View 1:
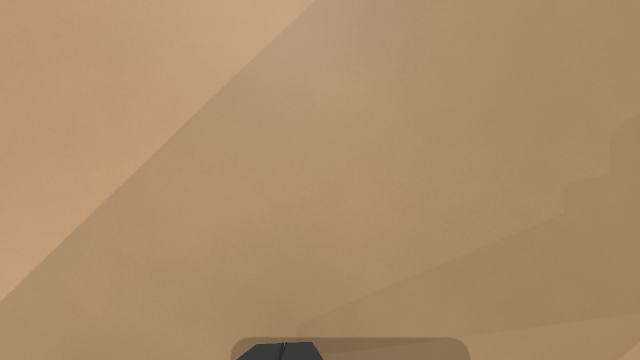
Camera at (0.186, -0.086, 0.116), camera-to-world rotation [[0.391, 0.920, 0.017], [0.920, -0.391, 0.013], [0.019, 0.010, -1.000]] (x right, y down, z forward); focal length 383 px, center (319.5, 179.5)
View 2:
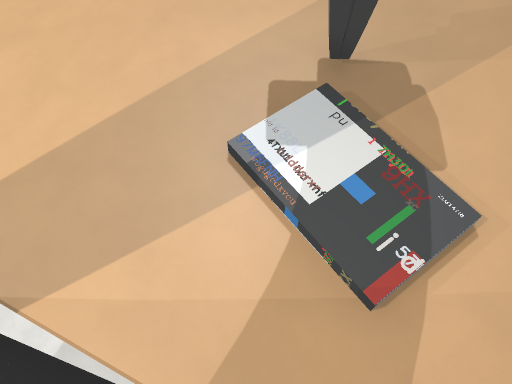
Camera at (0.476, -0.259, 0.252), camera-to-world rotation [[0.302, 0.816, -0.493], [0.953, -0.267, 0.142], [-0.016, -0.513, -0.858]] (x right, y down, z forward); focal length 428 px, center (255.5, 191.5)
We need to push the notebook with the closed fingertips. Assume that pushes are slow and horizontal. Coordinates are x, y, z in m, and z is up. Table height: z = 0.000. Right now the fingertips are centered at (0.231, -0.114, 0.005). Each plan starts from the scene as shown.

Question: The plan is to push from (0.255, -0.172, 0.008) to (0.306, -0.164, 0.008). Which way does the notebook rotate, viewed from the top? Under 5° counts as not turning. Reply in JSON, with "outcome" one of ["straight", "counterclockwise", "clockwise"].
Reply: {"outcome": "straight"}

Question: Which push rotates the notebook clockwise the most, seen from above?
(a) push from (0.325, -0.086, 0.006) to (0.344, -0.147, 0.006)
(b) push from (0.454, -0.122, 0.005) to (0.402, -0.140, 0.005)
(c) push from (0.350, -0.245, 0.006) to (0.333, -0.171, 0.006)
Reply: (c)

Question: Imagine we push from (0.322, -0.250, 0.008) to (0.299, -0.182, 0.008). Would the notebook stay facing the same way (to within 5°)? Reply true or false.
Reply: false

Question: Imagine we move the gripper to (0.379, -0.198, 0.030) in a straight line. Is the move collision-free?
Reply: No

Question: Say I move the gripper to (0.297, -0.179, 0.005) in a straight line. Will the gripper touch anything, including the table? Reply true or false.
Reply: true

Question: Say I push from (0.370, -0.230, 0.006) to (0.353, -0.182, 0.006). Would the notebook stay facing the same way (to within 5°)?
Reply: Yes.

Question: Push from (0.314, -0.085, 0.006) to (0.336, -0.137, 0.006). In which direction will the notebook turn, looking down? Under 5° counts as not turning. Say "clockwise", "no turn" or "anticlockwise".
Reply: no turn

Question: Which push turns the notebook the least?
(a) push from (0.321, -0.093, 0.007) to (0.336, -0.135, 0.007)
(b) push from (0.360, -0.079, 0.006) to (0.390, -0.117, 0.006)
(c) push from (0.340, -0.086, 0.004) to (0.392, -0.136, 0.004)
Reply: (a)

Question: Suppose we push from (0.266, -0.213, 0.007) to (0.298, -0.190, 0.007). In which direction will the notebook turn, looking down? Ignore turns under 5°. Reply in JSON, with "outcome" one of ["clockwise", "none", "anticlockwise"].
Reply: {"outcome": "none"}

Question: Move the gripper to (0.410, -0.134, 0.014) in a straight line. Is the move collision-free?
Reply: No
